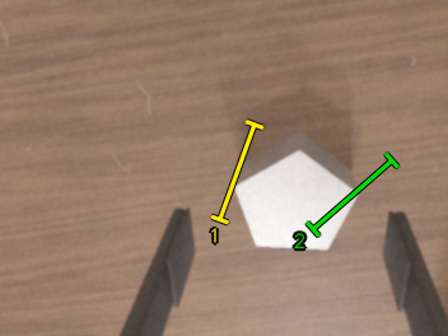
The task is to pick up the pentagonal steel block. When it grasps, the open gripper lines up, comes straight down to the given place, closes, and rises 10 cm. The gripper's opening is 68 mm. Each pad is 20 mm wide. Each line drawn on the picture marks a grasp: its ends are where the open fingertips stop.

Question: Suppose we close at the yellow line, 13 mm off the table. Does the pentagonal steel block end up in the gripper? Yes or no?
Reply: No
